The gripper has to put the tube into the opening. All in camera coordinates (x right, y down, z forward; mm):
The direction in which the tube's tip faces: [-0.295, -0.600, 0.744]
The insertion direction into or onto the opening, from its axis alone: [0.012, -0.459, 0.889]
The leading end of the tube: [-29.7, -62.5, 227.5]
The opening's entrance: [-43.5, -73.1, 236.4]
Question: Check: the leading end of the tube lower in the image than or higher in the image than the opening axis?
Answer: lower
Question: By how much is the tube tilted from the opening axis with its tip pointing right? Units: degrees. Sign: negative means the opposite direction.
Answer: -18
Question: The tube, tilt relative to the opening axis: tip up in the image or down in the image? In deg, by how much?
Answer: up, 11°
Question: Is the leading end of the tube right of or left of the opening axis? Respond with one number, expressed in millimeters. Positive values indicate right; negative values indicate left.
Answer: 13.9
